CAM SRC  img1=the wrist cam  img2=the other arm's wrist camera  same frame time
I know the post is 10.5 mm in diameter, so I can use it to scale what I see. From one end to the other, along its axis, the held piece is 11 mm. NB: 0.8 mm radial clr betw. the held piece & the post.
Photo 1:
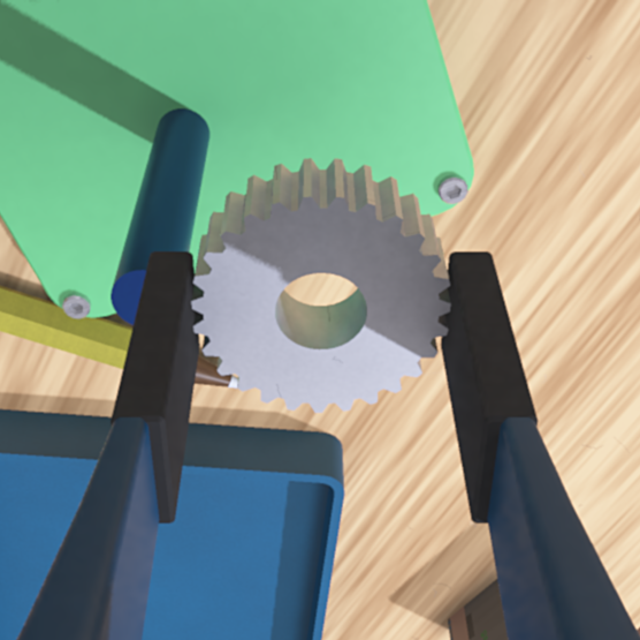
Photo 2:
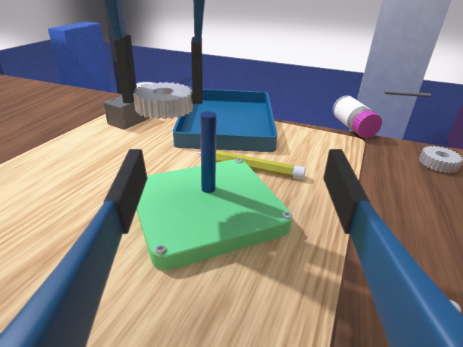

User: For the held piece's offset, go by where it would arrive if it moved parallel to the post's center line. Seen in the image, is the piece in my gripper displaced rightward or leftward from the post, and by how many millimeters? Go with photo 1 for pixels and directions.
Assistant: Rightward, 24.7 mm

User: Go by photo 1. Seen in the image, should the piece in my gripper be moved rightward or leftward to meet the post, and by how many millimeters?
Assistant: Leftward, 24.7 mm

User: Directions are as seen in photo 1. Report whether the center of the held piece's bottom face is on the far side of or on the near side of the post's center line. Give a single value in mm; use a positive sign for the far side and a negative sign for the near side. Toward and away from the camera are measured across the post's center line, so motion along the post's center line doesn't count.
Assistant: -13.9

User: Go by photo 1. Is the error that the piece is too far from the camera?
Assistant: No
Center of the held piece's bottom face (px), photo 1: (320,269)
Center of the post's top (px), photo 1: (145,299)
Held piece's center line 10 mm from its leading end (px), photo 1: (321,310)
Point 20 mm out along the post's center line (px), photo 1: (126,381)
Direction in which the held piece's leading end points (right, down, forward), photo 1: [0.00, -0.58, 0.81]
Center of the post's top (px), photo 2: (208,114)
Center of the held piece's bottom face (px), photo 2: (164,108)
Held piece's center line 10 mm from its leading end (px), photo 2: (163,91)
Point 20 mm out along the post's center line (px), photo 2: (208,83)
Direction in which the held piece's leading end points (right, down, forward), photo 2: [-0.04, 0.84, 0.53]
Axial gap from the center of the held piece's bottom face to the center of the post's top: 8.0 mm
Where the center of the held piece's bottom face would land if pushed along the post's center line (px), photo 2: (165,120)
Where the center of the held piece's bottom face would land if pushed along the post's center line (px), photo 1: (319,240)
